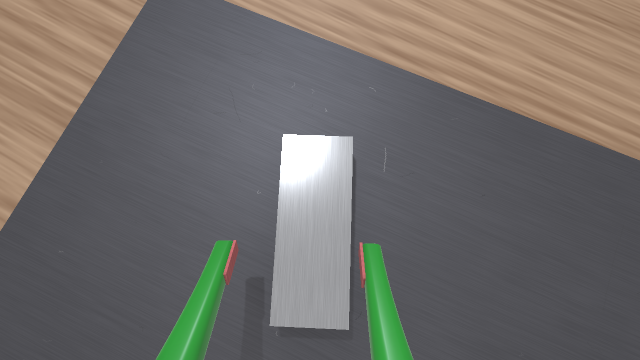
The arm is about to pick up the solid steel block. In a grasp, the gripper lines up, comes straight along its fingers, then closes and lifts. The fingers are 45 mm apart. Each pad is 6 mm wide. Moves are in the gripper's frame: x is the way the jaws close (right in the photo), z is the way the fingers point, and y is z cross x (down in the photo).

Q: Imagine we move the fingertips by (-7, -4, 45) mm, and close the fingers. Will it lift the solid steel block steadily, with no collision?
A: No

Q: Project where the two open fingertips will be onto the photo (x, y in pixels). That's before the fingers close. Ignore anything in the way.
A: (242, 165) and (338, 167)

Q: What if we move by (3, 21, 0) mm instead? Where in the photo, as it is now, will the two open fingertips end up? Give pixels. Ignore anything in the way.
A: (252, 279) and (362, 282)

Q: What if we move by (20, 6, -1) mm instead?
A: (292, 258) and (412, 261)

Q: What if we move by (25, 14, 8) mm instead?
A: (307, 252) and (416, 255)

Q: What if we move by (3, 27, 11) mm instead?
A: (258, 265) and (359, 267)

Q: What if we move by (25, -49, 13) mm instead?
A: (302, 108) and (448, 110)

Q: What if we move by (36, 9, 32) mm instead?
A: (333, 207) and (431, 208)
